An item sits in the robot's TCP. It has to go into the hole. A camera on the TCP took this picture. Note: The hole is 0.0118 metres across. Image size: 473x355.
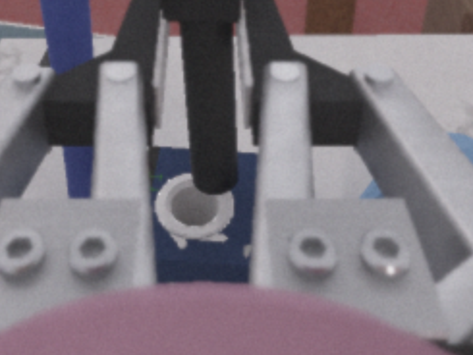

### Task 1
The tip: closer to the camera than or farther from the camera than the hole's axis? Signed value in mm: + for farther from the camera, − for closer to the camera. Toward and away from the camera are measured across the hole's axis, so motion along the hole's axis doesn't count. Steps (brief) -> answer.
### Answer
Tip at [215, 176], hole at [194, 202]
Gap along the axis ≈ 5.7 mm
Pushed straight in, it lands at [214, 193]
Its miss has a component of 8.9 px farther from the camera
Scale that way ≈ 3.36 px/mm
Offset = 8.9 / 3.36 = 2.6 mm
So: 2.6
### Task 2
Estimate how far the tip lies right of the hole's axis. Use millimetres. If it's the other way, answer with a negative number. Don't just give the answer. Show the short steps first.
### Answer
Tip at [215, 176], hole at [194, 202]
Gap along the axis ≈ 5.7 mm
Pushed straight in, it lands at [214, 193]
Its miss has a component of 20.2 px right
Scale that way ≈ 4.14 px/mm
Offset = 20.2 / 4.14 = 4.9 mm
So: 4.9
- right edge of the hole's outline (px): [219, 202]
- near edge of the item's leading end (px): [215, 195]
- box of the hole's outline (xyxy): [170, 182, 219, 222]
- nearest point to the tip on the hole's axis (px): [194, 185]
